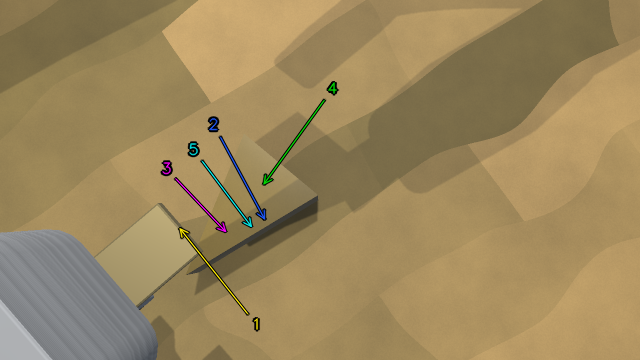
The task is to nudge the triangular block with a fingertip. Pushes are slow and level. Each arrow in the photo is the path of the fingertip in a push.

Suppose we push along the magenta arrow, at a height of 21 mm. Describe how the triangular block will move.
It slides, and turns counterclockwise by about 30° (seen from above).
